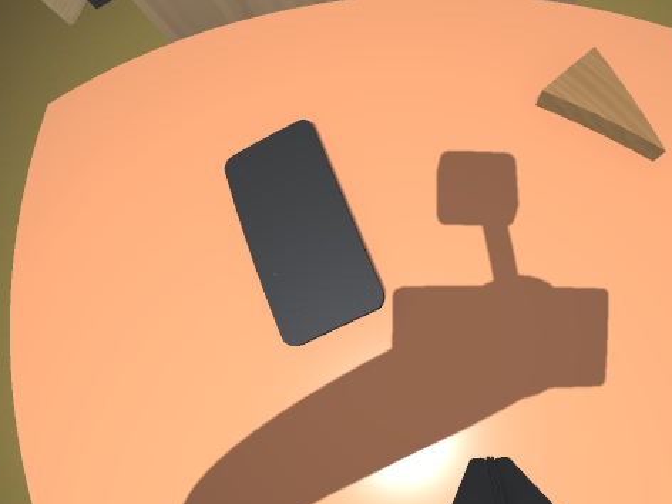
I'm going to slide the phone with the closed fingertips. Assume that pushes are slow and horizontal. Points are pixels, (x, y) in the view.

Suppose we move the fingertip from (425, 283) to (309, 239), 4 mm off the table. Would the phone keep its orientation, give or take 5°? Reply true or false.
false
